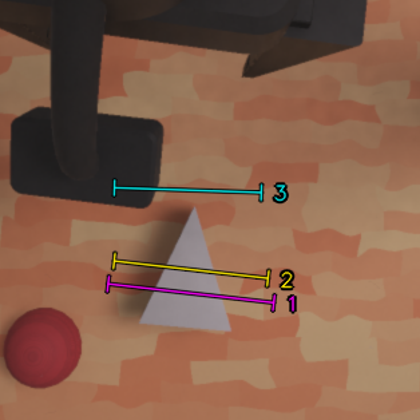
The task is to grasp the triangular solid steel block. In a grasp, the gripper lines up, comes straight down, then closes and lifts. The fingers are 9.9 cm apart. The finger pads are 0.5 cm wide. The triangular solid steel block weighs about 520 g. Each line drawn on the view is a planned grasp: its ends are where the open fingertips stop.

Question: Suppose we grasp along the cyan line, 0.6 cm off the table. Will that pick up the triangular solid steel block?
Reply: No.
